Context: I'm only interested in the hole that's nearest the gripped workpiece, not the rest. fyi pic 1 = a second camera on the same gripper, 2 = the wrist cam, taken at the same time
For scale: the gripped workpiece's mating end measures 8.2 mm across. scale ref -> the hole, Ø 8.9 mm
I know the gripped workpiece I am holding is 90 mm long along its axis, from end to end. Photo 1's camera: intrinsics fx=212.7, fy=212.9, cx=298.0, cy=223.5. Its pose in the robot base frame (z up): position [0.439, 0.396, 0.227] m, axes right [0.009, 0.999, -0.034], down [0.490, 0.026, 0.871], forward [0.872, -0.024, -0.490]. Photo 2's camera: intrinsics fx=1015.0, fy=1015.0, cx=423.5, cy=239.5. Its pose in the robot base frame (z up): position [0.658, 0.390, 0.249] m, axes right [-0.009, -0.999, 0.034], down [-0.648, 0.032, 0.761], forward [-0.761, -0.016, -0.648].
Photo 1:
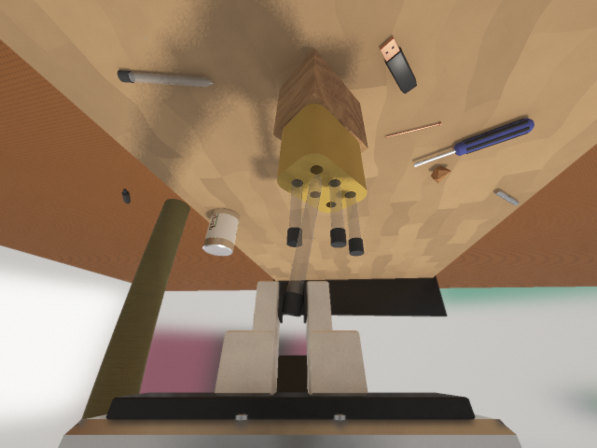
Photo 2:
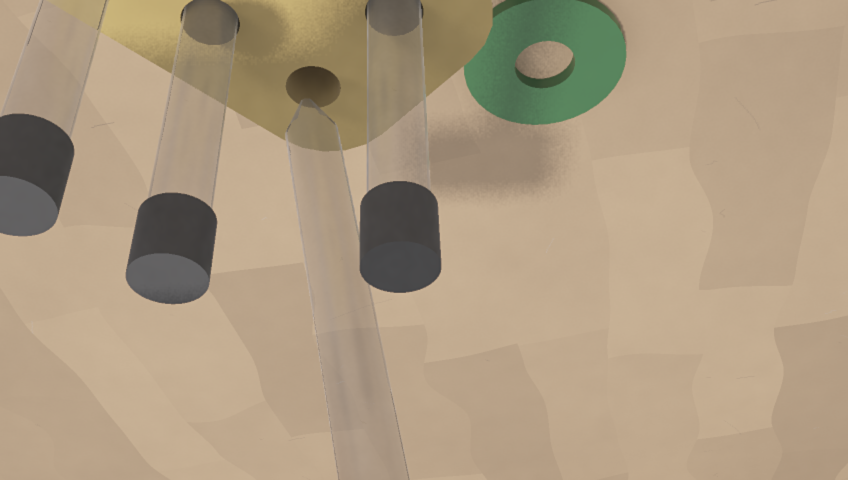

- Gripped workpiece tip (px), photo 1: [317, 174]
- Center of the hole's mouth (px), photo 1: [316, 169]
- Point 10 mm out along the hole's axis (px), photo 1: [316, 181]
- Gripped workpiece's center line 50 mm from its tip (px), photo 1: [304, 241]
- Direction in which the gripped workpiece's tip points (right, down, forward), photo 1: [0.19, -0.86, 0.46]
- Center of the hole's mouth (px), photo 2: [313, 87]
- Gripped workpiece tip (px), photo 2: [306, 103]
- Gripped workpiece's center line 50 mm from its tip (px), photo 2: [352, 357]
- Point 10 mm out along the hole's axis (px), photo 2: [310, 129]
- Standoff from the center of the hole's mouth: 4.2 mm
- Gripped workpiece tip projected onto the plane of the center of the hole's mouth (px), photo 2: [307, 86]
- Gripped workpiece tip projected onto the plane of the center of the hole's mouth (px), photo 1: [317, 170]
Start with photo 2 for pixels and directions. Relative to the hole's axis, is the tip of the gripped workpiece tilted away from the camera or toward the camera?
Away
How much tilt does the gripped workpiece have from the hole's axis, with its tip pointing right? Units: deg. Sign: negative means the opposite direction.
-9
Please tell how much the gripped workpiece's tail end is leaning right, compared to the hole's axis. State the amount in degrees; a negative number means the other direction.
9
